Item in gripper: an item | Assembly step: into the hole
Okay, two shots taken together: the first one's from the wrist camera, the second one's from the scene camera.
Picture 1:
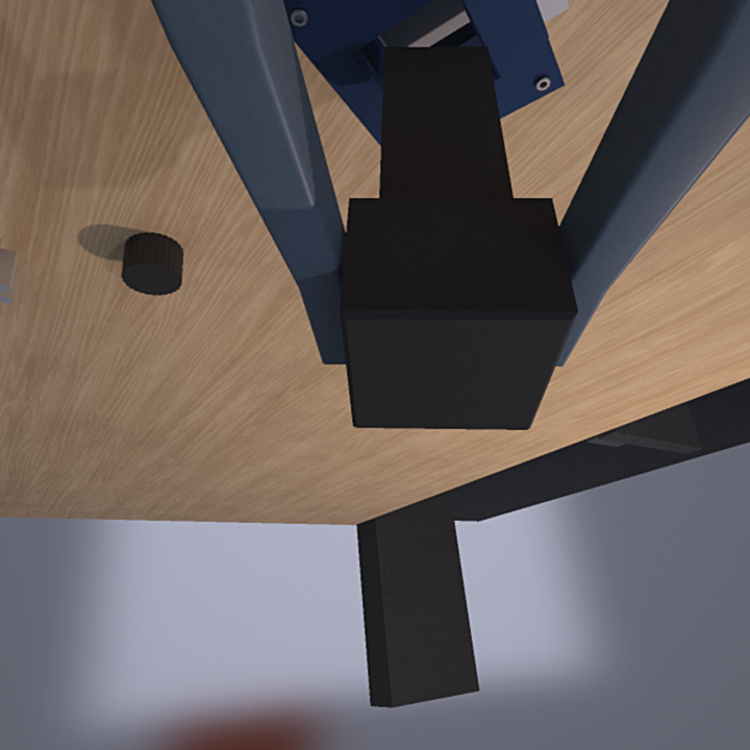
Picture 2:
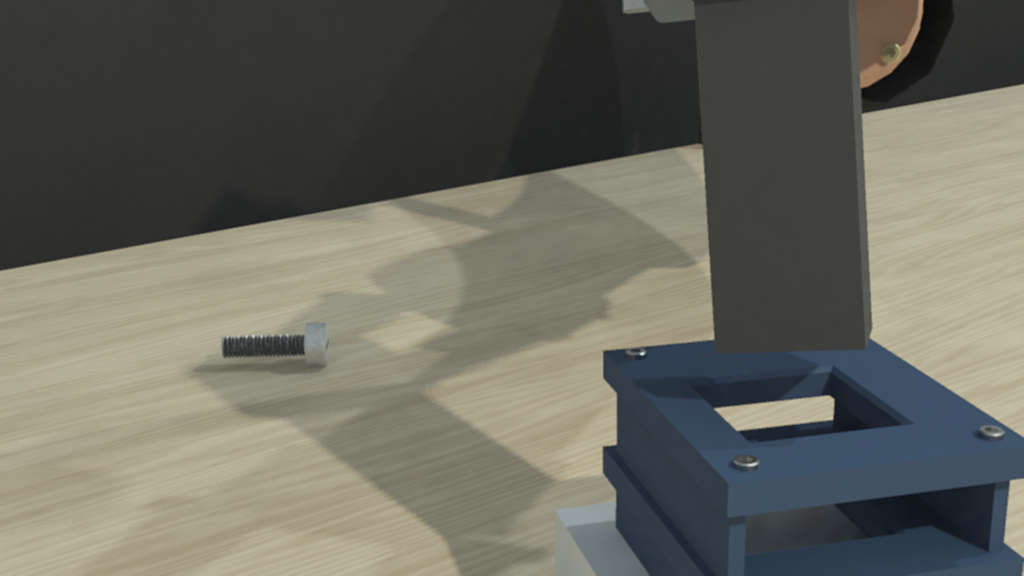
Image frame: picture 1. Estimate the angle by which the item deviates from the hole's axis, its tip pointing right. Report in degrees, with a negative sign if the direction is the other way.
4
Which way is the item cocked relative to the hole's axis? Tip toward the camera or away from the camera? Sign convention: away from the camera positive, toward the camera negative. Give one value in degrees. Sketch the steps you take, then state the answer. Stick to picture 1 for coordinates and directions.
If it were straight, the item would be seen about 41° from end-on
It's seen about 30° from end-on
Its back end leans 41 - 30 = 11° toward the camera, so its tip points away from the camera
Final answer: 11
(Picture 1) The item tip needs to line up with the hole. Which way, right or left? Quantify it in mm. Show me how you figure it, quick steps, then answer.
Tip at (432, 96), hole at (427, 66)
Gap along the axis ≈ 12.4 mm
Pushed straight in, it lands at (427, 66)
Its miss has a component of 0.8 px left
Scale that way ≈ 3.55 px/mm
Offset = 0.8 / 3.55 = 0.2 mm
Final answer: right, 0.2 mm
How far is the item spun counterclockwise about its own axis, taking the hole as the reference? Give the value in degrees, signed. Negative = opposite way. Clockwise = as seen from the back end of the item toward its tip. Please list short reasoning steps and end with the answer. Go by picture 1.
Across its tip, its midline runs from (385, 96) to (481, 96)
Matched to the hole, that would run from (391, 119) to (477, 71)
So it's rolled about 31° clockwise
Final answer: -31
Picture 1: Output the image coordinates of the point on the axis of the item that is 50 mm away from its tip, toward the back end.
(439, 215)
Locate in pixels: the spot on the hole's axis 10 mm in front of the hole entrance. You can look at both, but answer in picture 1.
(432, 90)
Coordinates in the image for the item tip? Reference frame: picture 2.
(796, 340)
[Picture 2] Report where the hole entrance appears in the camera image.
(794, 401)
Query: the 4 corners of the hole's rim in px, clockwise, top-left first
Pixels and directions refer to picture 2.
(691, 382), (830, 367), (906, 422), (753, 440)
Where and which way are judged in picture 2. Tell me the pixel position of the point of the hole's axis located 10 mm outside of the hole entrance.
(797, 352)
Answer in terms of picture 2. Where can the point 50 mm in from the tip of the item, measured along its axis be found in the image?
(781, 75)
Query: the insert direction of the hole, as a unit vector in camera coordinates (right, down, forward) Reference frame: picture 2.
[0.01, 0.96, 0.29]
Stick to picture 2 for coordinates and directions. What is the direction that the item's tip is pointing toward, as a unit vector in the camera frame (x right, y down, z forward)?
[0.07, 0.99, 0.09]
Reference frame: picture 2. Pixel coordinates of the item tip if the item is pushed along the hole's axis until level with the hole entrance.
(793, 401)
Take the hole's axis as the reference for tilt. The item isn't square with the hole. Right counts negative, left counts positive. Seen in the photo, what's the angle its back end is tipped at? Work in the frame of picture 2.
6°
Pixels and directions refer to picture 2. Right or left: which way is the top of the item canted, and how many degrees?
Left, 6 degrees
